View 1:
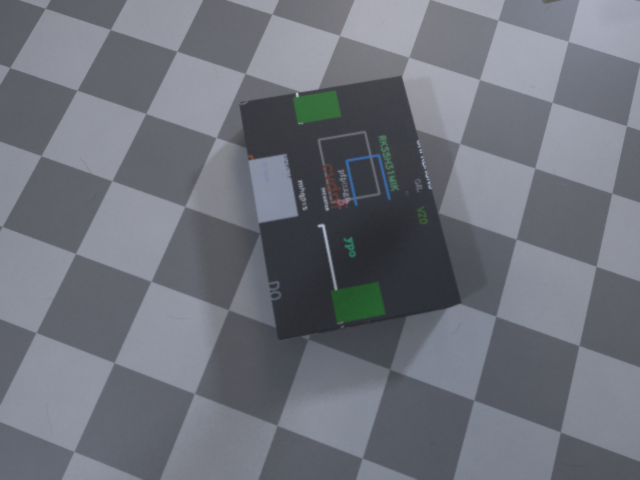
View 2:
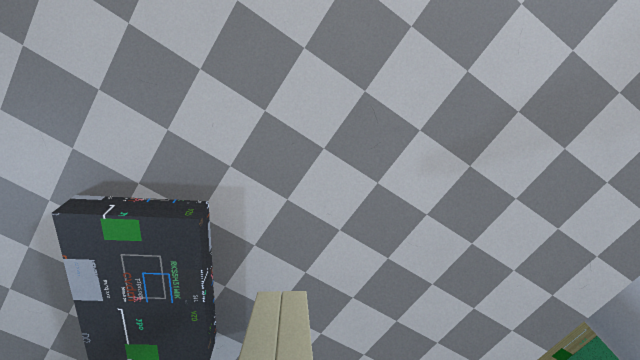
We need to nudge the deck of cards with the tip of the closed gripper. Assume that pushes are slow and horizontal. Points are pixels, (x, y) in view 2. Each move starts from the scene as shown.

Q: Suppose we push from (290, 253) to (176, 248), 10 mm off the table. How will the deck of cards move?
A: It slides, and turns counterclockwise by about 20° (seen from above).

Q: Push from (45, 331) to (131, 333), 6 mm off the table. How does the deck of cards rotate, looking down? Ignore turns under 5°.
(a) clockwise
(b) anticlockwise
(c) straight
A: b

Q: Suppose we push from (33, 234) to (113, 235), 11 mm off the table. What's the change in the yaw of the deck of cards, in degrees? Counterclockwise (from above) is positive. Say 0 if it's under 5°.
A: -24

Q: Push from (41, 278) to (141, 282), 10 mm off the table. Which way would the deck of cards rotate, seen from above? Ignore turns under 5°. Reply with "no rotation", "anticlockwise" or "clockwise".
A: no rotation

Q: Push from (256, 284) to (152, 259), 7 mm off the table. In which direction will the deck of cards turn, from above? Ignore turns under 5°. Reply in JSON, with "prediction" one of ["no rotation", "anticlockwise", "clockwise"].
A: {"prediction": "anticlockwise"}

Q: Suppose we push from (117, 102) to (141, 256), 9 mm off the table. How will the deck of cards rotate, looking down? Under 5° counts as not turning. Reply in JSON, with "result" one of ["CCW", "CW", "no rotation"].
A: {"result": "no rotation"}
